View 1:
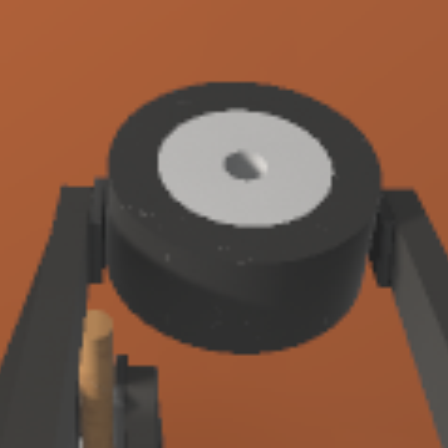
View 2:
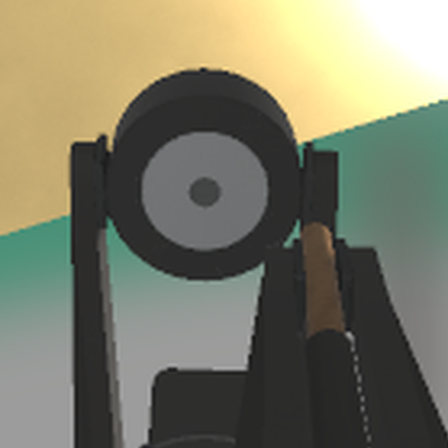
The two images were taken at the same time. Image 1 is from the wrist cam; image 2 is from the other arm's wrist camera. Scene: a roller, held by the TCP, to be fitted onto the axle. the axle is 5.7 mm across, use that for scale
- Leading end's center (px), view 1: (233, 259)

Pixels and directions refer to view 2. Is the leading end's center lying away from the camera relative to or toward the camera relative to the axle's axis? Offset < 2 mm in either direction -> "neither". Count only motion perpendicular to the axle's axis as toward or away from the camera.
Toward

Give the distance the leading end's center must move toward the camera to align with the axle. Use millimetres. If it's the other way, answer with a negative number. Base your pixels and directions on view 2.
-5
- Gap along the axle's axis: 10 mm
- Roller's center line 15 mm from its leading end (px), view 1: (242, 186)
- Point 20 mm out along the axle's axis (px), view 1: (89, 234)
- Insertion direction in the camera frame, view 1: [0.00, 0.71, 0.70]
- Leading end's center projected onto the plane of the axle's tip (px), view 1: (231, 302)
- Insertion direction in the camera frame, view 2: [0.00, 0.37, -0.93]

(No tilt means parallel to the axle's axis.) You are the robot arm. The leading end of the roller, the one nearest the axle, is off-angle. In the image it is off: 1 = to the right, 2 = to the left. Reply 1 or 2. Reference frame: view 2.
1

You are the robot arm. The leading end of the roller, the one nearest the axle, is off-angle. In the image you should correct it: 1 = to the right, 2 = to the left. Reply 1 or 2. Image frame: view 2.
2
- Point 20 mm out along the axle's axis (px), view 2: (310, 201)

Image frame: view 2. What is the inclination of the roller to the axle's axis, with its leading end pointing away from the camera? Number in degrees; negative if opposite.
2
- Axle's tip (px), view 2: (315, 237)
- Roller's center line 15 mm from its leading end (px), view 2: (204, 165)

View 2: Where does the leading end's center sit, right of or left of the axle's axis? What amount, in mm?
Left, 21 mm

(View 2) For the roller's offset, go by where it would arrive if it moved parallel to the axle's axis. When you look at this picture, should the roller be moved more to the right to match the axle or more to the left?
right
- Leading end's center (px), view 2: (205, 192)
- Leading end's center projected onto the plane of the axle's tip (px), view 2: (202, 210)
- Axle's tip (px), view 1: (94, 324)
